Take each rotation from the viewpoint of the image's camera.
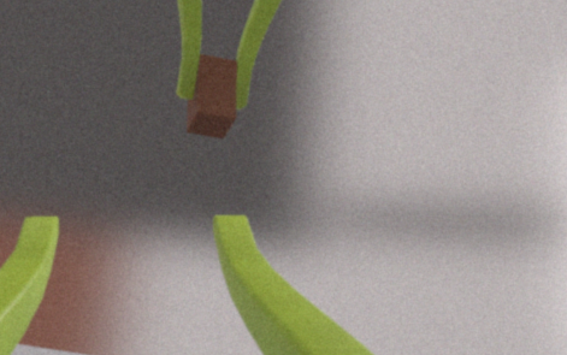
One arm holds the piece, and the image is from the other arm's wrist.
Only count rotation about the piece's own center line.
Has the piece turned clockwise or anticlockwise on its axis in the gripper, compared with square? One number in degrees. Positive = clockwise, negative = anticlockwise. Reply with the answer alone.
-3
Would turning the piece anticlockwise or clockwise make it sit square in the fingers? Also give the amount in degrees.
3° clockwise
